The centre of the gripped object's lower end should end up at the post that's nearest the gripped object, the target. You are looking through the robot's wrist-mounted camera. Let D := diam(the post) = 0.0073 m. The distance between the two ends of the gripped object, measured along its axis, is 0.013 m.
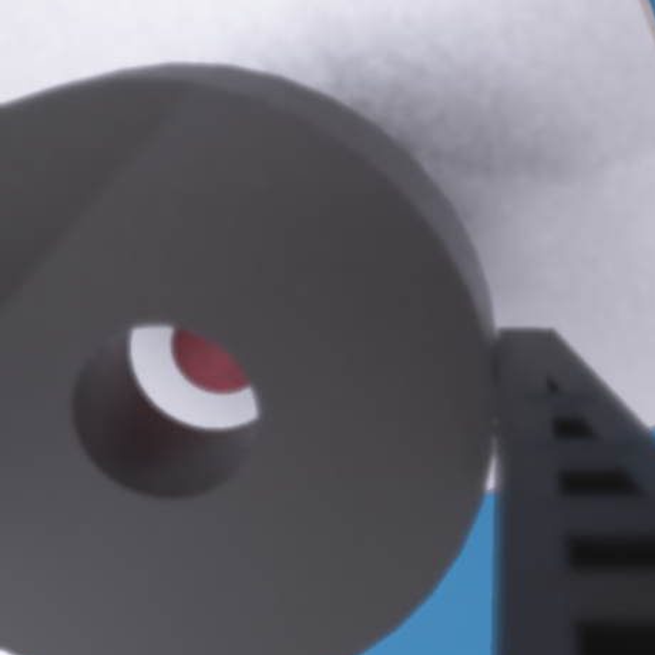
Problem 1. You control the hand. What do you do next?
It's lined up and straight, so guide it straight on.
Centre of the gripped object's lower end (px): (211, 353)
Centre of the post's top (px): (219, 348)
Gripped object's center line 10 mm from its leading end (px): (175, 400)
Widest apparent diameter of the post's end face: 99 px
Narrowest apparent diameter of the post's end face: 90 px
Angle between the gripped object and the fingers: 7.3°
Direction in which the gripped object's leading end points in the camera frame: [-0.01, -0.28, 0.96]
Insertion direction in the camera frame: [-0.01, -0.28, 0.96]
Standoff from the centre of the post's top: 0.2 mm
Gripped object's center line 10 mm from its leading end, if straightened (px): (175, 400)
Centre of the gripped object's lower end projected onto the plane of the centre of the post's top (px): (211, 353)
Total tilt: 0.0°
